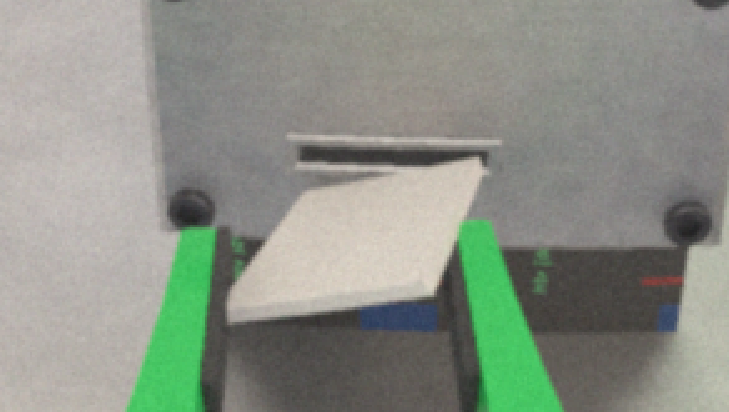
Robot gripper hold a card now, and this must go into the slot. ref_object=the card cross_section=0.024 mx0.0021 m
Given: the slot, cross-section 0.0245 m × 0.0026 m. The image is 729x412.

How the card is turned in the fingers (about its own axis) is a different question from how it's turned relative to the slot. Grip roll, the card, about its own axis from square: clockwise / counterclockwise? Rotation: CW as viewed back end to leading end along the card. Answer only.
Counterclockwise
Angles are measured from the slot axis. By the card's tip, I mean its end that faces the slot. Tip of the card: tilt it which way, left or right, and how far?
10° to the left
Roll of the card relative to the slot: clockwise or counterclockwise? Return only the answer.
Counterclockwise
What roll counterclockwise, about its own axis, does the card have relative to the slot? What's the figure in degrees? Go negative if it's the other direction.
18
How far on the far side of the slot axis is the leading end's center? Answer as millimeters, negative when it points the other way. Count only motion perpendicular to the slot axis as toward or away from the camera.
2.3
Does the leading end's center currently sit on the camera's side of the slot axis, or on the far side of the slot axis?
Far side
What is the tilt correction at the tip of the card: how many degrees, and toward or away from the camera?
5° toward the camera
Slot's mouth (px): (391, 160)
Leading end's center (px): (392, 181)
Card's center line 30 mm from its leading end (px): (326, 295)
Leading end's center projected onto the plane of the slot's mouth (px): (393, 175)
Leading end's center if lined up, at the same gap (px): (390, 166)
